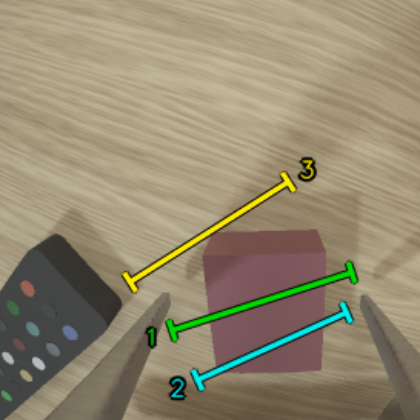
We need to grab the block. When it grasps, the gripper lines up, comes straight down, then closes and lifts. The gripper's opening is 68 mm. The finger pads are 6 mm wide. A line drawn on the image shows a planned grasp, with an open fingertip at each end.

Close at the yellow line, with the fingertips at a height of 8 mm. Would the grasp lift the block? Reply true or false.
false
